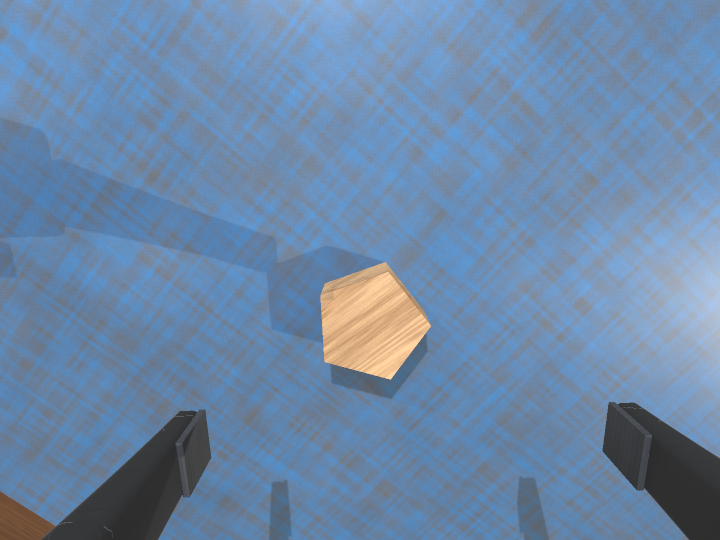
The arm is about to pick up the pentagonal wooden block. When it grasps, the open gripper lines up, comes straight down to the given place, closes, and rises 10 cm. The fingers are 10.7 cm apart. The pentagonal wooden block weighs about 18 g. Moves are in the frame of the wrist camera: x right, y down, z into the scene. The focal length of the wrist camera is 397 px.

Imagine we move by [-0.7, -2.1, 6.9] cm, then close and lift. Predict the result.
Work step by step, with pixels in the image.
Open fingertips: [252, 321] and [493, 316]
Their height above the table: 0.9 cm
Way in: clear.
The fingers overlap it by 1.1 cm from their tips.
Width at the pads: 4.5 cm
Once gripped, the pads press on it head-on.
Weight: about 18 g
Center of mass: [370, 319], 0.2 cm horizontally from the middle of where it's gripped
The pads can hold that.
Answer: It's held firmly, and lifts cleanly.
